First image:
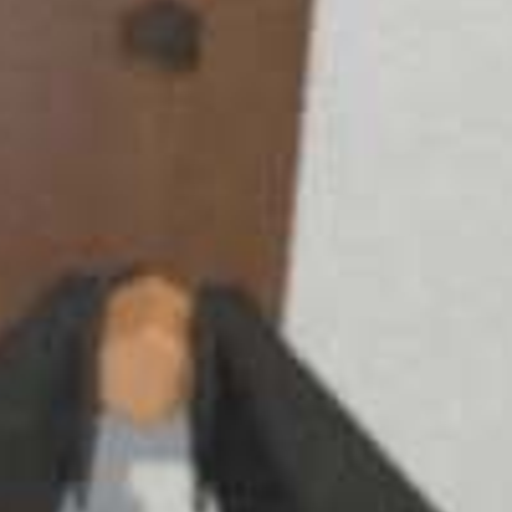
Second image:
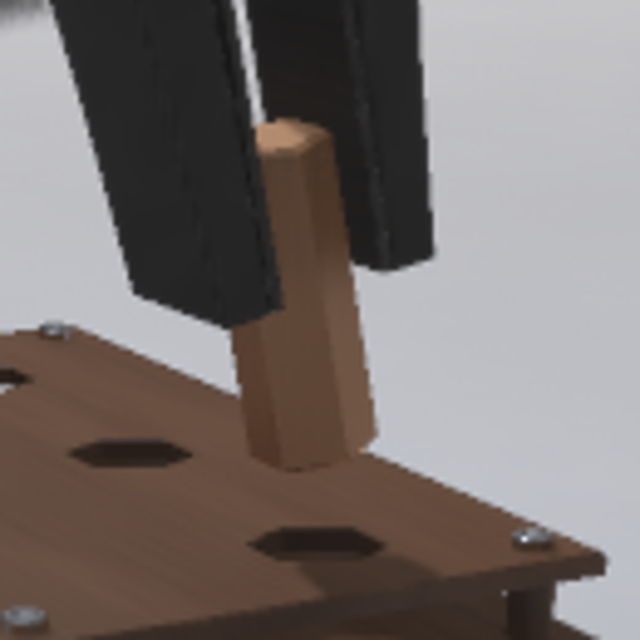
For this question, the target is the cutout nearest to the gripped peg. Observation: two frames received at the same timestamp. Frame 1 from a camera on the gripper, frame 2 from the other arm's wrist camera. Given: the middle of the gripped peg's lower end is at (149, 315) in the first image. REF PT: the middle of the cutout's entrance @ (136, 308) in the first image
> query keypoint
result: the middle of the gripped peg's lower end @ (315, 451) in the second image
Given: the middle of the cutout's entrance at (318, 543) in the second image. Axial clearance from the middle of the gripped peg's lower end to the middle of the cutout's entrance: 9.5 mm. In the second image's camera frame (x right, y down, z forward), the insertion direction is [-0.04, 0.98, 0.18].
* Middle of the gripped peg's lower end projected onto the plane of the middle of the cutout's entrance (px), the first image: (137, 301)
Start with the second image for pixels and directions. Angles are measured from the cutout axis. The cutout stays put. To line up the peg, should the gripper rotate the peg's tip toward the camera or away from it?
Rotate the tip 7° toward the camera.
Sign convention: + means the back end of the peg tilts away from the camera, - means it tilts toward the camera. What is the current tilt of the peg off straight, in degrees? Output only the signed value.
-7
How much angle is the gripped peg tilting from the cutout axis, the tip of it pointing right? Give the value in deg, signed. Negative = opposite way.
10
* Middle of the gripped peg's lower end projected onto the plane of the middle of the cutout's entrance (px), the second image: (313, 541)
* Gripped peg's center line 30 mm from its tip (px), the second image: (269, 171)
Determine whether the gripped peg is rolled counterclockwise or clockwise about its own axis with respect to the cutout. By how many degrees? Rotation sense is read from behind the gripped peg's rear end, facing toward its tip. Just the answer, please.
Counterclockwise, 2°
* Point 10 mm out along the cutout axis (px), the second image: (320, 448)
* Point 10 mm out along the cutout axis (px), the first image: (149, 323)
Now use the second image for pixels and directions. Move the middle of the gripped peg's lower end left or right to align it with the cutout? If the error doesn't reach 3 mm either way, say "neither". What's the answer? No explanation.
neither
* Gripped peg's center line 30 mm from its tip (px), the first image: (146, 371)
